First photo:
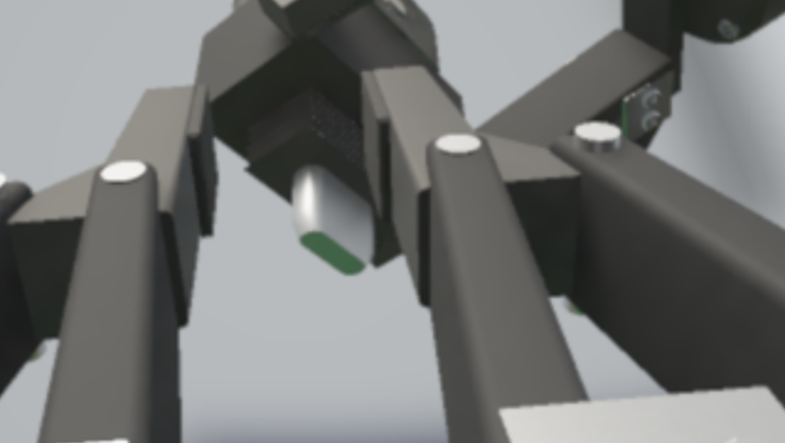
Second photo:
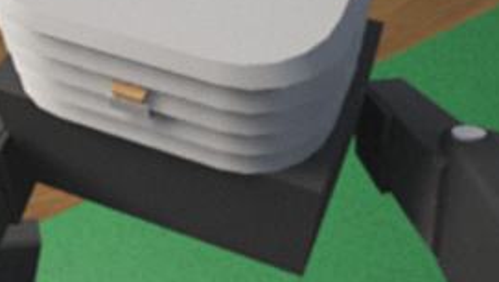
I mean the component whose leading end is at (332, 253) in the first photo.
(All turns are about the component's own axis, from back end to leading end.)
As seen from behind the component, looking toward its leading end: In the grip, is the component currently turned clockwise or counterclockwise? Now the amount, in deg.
26.9° clockwise
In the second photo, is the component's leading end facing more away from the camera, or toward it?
away
